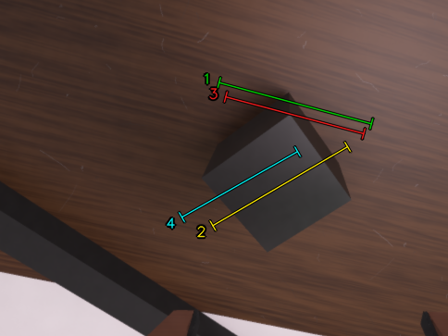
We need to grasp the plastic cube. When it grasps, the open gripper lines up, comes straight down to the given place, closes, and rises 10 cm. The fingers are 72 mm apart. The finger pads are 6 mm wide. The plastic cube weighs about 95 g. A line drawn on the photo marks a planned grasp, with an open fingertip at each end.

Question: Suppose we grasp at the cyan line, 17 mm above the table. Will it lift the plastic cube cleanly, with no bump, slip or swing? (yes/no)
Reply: no
